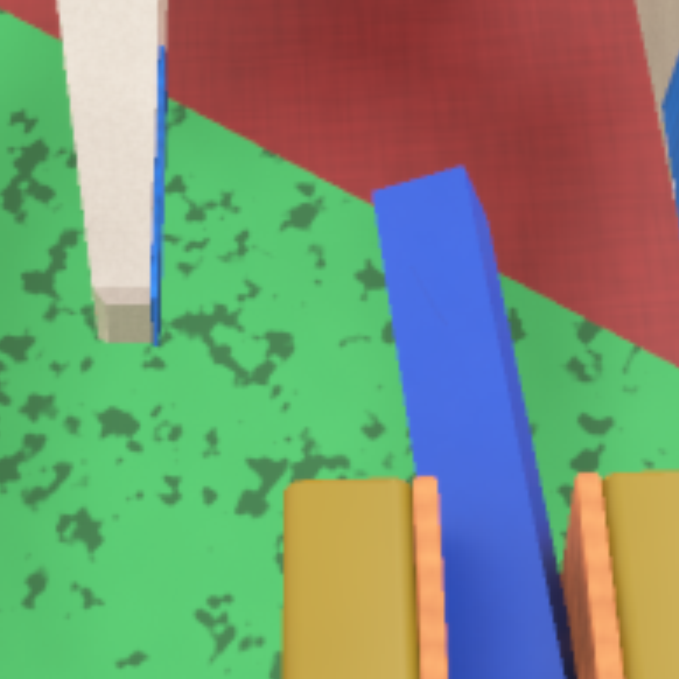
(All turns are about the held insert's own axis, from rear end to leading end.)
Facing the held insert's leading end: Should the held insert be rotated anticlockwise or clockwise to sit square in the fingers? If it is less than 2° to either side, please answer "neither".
Anticlockwise
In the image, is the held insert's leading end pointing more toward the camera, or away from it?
Away
